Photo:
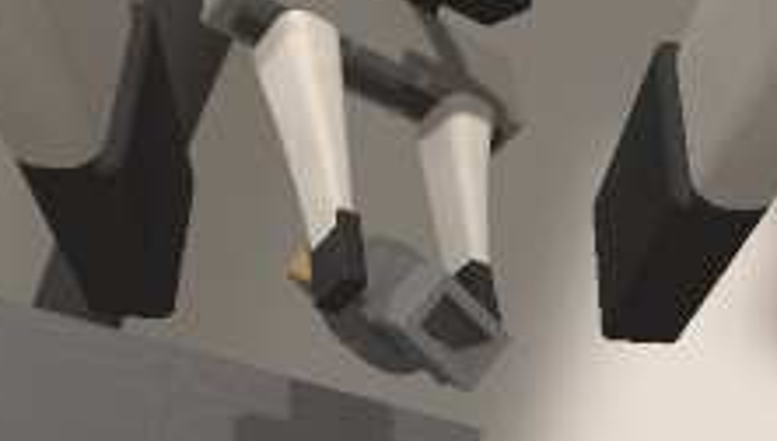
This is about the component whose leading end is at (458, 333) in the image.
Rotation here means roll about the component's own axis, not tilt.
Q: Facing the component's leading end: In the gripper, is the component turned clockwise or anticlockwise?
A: Clockwise

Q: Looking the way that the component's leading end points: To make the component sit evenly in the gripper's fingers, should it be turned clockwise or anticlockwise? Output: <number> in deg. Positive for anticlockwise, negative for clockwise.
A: -22

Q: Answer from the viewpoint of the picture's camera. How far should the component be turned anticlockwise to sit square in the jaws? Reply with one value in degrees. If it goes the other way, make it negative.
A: +22
